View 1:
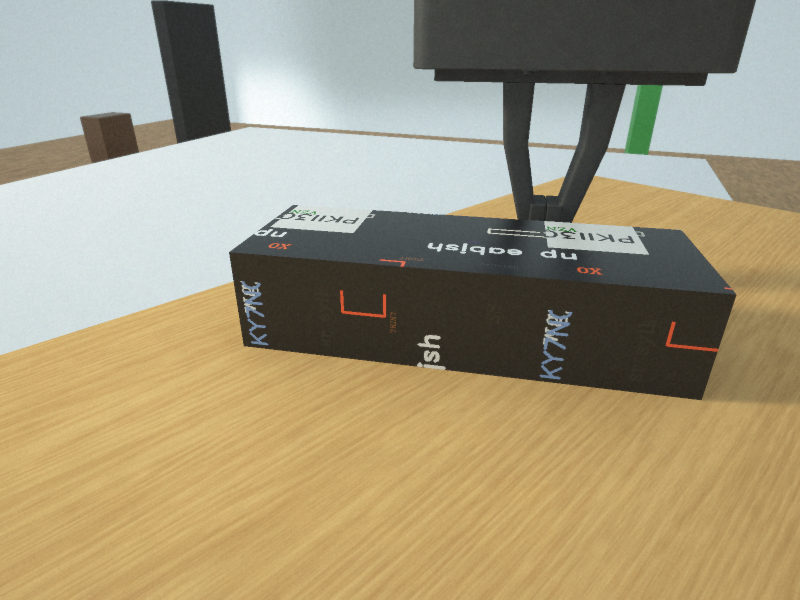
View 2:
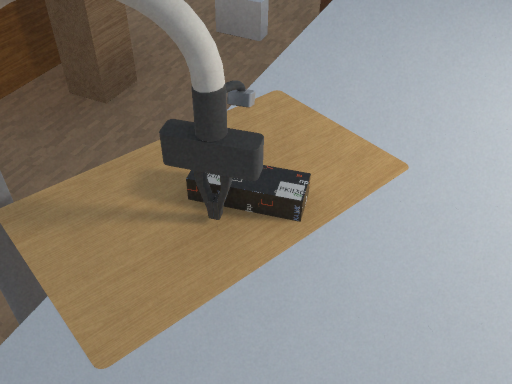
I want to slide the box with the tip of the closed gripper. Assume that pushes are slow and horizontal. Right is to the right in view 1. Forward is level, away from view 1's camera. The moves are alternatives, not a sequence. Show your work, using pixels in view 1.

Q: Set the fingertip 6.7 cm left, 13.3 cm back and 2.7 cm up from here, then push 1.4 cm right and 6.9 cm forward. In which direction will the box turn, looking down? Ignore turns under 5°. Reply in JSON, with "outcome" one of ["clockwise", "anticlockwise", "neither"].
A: Center of mass: [465, 287]
Path: [444, 342] to [463, 263]
Looking along the push, its line passes 0.1 cm left of the center of mass.
That leaves almost no lever to turn it.
Answer: {"outcome": "neither"}

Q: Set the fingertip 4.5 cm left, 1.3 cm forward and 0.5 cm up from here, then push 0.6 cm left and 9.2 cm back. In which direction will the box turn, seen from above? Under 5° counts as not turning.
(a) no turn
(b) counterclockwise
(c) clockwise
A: Center of mass: [465, 287]
Path: [459, 247] to [468, 321]
Looking along the push, its line passes 0.1 cm left of the center of mass.
That leaves almost no lever to turn it.
Answer: a

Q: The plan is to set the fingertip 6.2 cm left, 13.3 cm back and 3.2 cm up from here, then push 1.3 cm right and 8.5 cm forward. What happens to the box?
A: Center of mass: [465, 287]
Path: [460, 330] to [468, 242]
The line of the push goes through the center of mass.
That leaves almost no lever to turn it.
Answer: It slides along with almost no turn.

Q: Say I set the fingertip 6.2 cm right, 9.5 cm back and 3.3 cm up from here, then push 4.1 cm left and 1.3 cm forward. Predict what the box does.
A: Center of mass: [465, 287]
Path: [758, 281] to [642, 268]
Looking along the push, its line passes 0.1 cm right of the center of mass.
That leaves almost no lever to turn it.
Answer: It slides along with almost no turn.
